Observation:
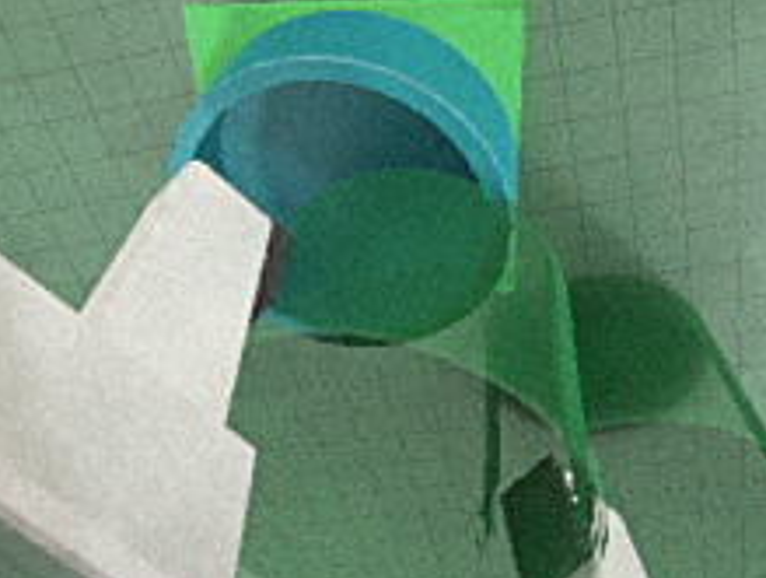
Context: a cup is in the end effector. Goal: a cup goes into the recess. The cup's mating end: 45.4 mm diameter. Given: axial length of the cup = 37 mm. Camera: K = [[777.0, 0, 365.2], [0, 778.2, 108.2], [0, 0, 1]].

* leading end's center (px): x=418, y=288
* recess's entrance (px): x=333, y=217
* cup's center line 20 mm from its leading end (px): x=395, y=386
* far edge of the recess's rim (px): x=308, y=325
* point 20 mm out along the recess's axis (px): x=299, y=307
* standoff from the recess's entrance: 0.7 mm
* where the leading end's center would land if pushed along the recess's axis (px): x=419, y=285
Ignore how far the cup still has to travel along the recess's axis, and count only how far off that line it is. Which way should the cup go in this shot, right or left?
It should go left.
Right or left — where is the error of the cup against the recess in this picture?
Right
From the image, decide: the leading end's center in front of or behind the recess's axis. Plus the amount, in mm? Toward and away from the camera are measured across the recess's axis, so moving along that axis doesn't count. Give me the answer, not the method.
8.2 mm behind
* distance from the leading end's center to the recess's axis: 17.8 mm
